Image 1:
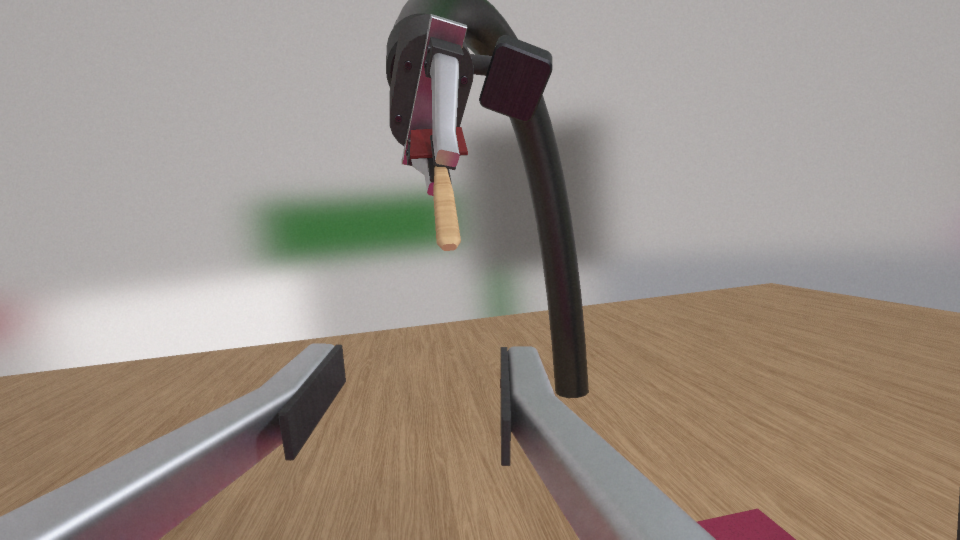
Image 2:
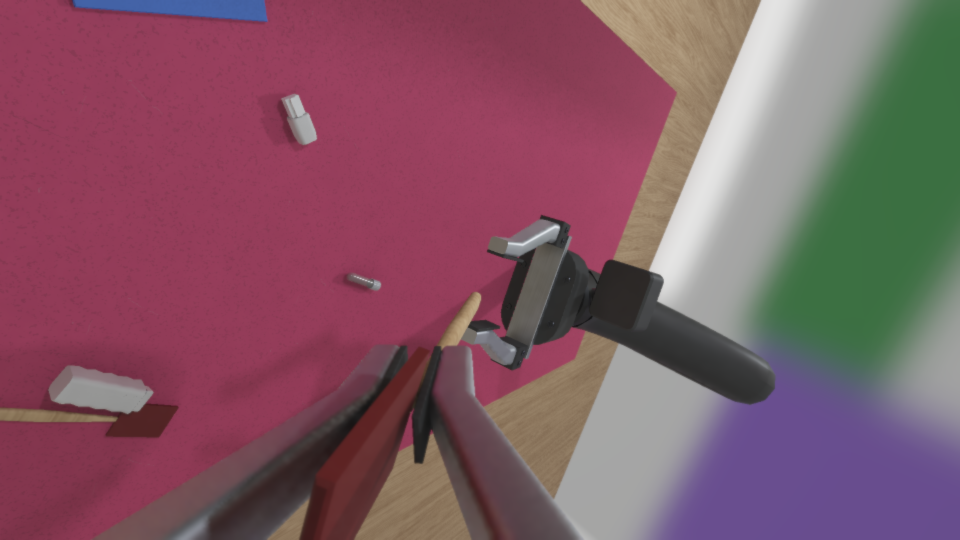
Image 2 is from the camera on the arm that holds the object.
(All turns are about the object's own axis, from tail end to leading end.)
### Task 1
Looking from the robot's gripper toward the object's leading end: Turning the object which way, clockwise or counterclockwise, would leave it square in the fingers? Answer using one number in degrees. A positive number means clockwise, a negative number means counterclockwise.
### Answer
-18
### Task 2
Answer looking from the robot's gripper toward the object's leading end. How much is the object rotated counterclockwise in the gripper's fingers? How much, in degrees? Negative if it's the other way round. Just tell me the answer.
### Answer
-18
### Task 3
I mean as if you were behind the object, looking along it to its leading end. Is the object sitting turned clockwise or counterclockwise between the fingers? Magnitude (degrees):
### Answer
Clockwise, 18°
